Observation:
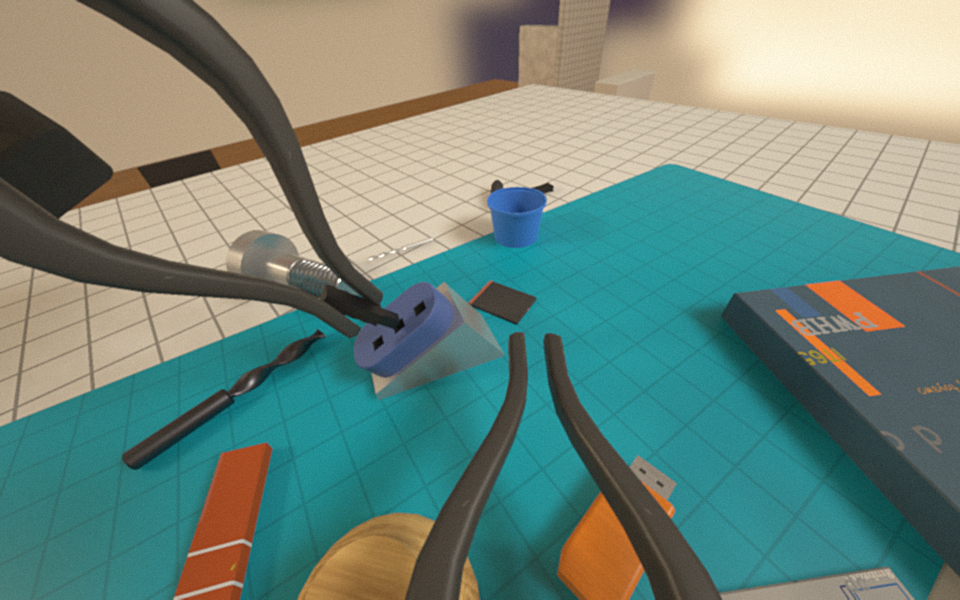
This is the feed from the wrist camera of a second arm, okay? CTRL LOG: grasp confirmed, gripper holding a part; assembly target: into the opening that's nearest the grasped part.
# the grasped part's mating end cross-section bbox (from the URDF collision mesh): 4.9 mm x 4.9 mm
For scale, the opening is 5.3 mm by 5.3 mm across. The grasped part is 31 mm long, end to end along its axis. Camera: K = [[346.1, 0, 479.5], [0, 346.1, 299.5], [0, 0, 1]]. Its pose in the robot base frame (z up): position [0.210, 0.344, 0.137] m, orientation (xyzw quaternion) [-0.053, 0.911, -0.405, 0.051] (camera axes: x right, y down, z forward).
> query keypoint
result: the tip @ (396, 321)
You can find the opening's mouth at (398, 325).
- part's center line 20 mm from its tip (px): (351, 305)
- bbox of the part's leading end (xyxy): [392, 313, 400, 329]
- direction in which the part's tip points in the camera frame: [0.72, 0.35, 0.60]
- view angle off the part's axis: 64.5°
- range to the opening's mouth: 15.4 cm
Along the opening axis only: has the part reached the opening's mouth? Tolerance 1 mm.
no
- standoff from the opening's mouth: 4.2 mm
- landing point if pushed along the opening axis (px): (402, 326)
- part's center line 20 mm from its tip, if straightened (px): (359, 297)
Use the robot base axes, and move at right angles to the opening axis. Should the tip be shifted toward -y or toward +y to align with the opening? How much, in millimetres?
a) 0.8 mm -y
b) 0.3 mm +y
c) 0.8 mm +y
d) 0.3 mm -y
a
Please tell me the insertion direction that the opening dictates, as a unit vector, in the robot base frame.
[-0.45, -0.25, -0.86]
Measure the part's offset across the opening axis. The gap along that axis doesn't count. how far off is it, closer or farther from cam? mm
closer, 2.5 mm
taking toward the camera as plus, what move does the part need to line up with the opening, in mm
-2.5 mm
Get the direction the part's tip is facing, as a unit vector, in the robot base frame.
[-0.65, -0.30, -0.69]
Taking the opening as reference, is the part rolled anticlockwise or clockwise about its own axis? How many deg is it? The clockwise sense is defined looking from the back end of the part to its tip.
Can't tell exactly from this view: somewhere between 20.0° clockwise and 15.0° anticlockwise. A closer look or another angle would help.
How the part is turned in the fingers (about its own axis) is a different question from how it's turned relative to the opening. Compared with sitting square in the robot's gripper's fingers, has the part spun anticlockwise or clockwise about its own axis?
clockwise
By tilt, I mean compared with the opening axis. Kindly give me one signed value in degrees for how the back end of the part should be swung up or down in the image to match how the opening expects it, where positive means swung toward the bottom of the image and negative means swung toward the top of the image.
-11.9°
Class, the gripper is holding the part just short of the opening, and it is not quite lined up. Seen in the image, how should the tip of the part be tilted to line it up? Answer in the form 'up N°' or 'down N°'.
down 11.9°
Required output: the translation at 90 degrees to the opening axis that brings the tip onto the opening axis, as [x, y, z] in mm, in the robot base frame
[2.3, -0.8, -1.0]
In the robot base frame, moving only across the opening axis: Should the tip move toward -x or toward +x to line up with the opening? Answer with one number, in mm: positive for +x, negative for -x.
2.3
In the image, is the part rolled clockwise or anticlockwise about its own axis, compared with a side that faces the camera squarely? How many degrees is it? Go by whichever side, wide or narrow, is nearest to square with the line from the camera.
Can't tell exactly from this view: somewhere between 45.0° clockwise and 10.0° clockwise. I'd look again from closer, or from another side.
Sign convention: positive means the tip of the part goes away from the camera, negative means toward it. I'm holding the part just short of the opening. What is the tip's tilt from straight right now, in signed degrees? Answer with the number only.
-9.5
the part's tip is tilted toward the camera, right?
yes
